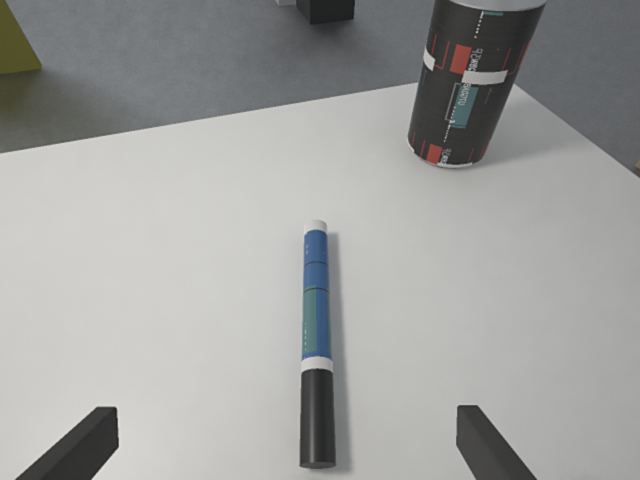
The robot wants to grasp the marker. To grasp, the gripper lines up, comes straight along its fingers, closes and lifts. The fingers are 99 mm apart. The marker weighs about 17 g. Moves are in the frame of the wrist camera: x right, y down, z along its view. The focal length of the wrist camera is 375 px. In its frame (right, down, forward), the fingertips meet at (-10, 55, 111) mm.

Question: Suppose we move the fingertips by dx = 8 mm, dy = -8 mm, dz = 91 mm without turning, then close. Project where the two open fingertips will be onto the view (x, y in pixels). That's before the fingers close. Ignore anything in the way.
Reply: (224, 326) and (408, 325)

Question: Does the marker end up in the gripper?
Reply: Yes.

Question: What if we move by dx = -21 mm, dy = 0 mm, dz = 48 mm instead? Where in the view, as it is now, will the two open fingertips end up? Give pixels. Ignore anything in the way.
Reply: (130, 369) and (363, 368)

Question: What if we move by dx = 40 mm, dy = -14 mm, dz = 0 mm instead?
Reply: (256, 378) and (589, 376)

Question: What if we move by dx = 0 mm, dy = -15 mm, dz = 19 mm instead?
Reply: (150, 353) and (434, 352)

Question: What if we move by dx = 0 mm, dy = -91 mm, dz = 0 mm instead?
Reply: (121, 119) and (454, 117)
